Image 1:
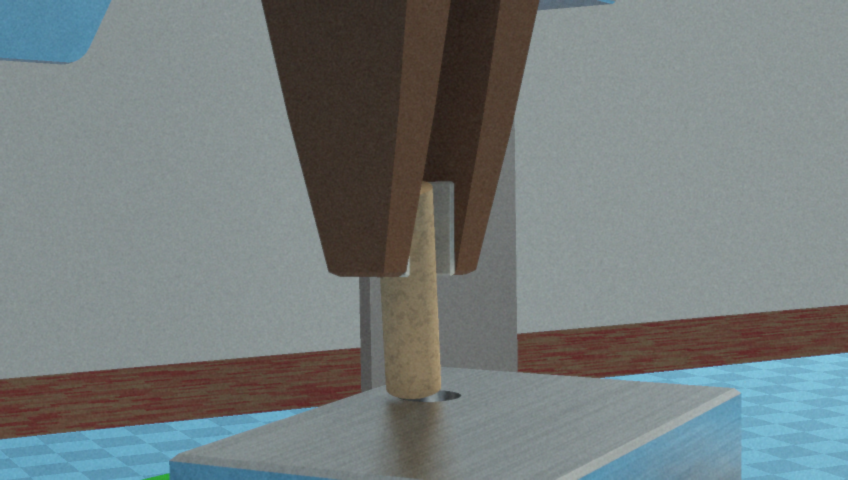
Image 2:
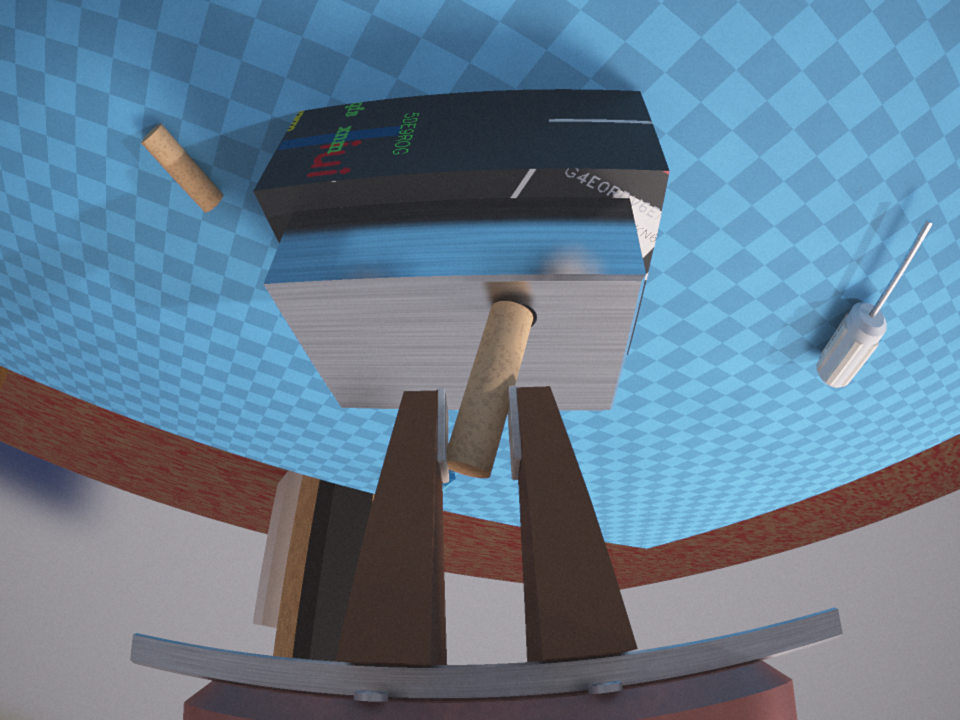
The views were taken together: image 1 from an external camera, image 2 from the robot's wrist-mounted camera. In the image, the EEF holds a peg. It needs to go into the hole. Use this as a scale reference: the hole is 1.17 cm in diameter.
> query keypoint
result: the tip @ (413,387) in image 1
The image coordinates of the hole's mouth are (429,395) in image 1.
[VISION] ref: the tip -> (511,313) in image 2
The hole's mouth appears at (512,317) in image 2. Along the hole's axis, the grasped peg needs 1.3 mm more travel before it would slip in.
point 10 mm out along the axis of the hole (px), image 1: (428,341)
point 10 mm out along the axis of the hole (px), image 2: (511,352)
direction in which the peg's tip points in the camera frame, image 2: [0.26, -0.86, 0.43]
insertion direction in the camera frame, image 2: [0.06, -0.84, 0.54]
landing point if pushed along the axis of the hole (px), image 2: (511,309)
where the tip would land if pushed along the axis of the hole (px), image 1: (413,394)
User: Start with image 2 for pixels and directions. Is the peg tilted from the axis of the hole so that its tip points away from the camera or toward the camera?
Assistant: toward
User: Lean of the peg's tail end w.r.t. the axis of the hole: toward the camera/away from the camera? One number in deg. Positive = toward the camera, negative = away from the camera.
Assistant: -6
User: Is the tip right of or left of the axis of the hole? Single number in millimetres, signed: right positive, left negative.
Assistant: -0.3
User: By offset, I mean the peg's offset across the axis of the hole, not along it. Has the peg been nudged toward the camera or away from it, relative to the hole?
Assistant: Toward it
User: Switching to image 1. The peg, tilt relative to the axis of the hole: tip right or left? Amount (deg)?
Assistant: right, 2 degrees
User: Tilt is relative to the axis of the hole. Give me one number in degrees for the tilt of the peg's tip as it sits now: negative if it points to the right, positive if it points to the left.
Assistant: -2°
